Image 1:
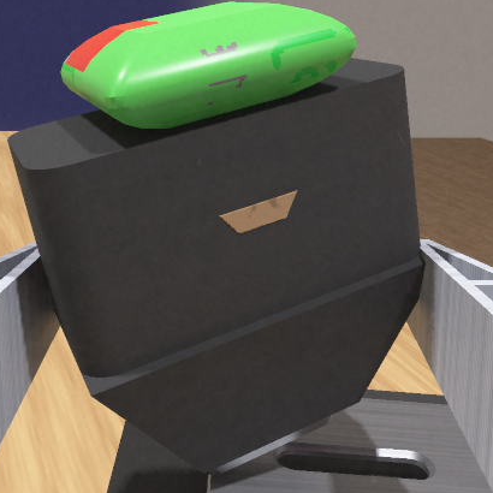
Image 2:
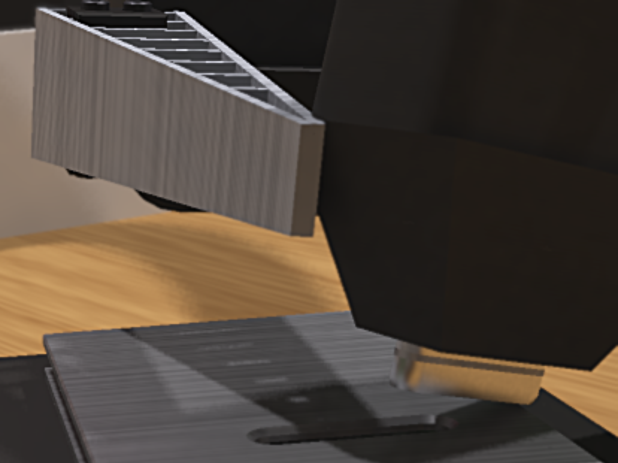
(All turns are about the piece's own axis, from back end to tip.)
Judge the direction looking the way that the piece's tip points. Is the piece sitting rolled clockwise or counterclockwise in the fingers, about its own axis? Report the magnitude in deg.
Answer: Counterclockwise, 24°
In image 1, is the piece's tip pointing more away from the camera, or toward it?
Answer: Away
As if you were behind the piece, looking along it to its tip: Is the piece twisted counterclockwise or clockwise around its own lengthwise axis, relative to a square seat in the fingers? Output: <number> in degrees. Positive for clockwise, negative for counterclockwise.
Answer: -24
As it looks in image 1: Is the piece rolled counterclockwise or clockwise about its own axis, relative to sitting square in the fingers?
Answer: Counterclockwise
